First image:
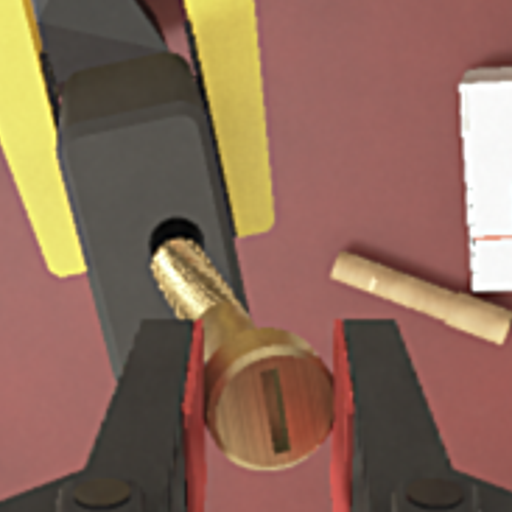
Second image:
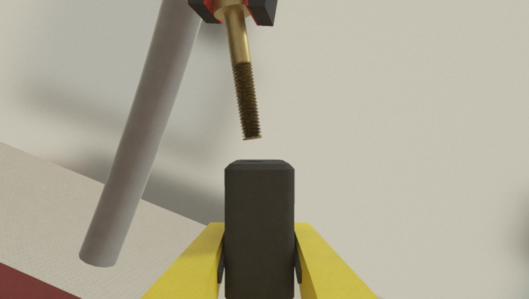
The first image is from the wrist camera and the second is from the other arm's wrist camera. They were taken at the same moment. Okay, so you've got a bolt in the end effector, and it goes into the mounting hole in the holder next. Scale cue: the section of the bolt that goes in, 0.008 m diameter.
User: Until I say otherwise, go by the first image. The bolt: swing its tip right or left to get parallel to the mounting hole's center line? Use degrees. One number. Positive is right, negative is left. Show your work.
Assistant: Tip at (178, 264)
50 mm back along its center line: (264, 394)
If it were straight, that would be at (200, 402)
The difference has a component of 64.8 px right
At about 8.78 px/mm, that's 64.8 / 8.78 = 7.4 mm
Its back end leans asin(7.4 / 50) = 9° that way, so its tip points left
Answer: +9
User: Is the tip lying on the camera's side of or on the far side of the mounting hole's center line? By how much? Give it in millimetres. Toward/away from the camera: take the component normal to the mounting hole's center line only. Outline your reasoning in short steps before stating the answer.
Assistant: The first image: tip at (178, 264), mounting hole at (176, 244)
The second image: tip at (252, 139), mounting hole at (251, 161)
Let g be the gap along the axis, d the offset away from the first image's camera, and s the offset to the right in the first image
s ≈ -0.3 mm
In the first image it looks 2.9 mm out along the axis: 0.3 g + 0.95 d = 2.9
In the second image it looks 8.5 mm out along the axis: 1.0 g + 0.04 d = 8.5
Solving: g = 8.5 mm, d = 0.4 mm
Answer: Far side, 0.4 mm
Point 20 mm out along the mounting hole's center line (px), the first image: (184, 287)
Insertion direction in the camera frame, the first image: [-0.11, -0.39, 0.91]
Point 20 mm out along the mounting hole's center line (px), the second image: (251, 108)
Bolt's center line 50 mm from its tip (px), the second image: (233, 9)
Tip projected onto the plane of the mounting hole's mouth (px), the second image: (252, 161)
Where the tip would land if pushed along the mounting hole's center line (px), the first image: (175, 246)
